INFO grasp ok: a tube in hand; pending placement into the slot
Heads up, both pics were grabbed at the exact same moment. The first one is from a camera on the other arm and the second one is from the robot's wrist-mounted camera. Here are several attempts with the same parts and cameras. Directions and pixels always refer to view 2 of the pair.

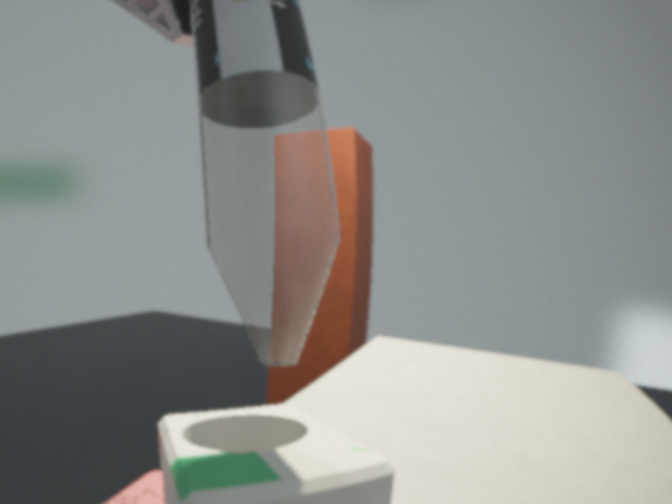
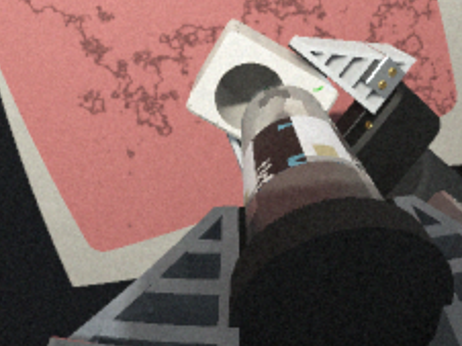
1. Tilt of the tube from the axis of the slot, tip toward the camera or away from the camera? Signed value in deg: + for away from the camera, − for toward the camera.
-0.1

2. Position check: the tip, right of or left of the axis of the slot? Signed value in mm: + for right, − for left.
10
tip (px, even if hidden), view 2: [277, 105]

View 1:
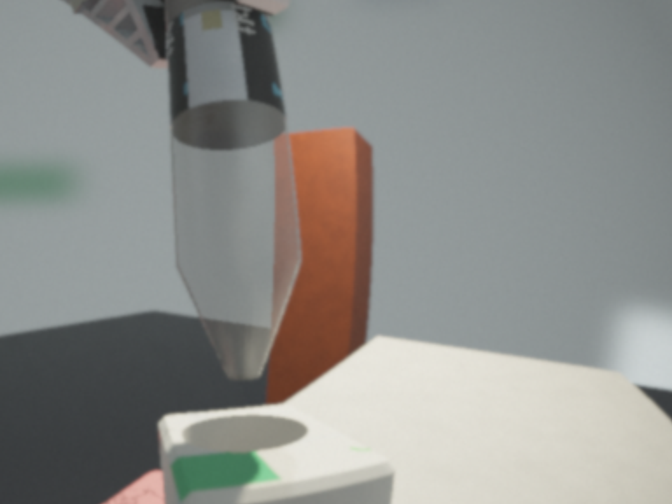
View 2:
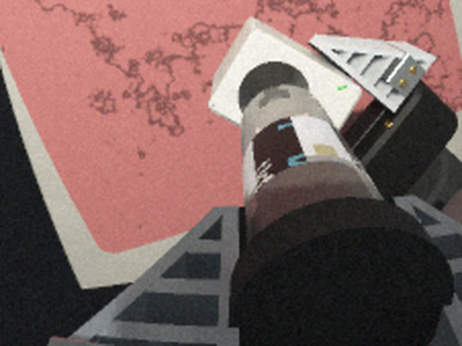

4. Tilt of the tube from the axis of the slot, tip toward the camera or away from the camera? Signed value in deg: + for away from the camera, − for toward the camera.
0.0

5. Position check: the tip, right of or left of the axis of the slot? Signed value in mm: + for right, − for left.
0
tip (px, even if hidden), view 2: [277, 105]
